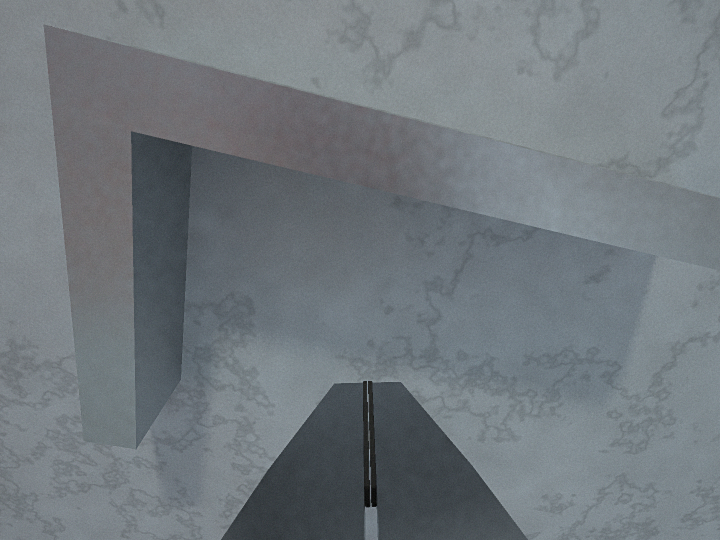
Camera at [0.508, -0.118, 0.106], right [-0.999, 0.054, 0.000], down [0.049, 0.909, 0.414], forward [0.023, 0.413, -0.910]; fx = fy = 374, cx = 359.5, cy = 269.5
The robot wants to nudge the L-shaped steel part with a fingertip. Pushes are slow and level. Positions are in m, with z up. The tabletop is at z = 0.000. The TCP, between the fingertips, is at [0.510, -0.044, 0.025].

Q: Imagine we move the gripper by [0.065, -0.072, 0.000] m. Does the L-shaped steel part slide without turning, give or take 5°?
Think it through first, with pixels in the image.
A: The push goes from [367, 390] to [34, 130].
In the image, it goes mostly left.
The center of mass is at [307, 210]. Projected to the push's height, it's at [301, 221].
The push's line passes below the center of mass.
Pushing left, below the center of mass, turns it clockwise.
Answer: No.
